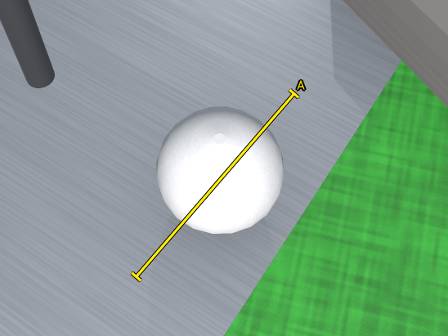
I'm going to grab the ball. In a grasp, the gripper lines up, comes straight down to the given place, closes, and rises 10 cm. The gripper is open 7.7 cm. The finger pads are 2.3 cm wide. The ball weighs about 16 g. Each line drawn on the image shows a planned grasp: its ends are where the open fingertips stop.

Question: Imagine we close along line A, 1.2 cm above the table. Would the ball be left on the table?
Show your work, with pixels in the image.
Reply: Open fingertips: [136, 276] and [294, 93]
Way in: clear.
The fingers overlap it by 2.5 cm from their tips.
Width at the pads: 3.6 cm
Once gripped, the pads press on it head-on.
Weight: about 16 g
Center of mass: [219, 170], 0.0 cm horizontally from the middle of where it's gripped
The pads can hold that.
Answer: No.
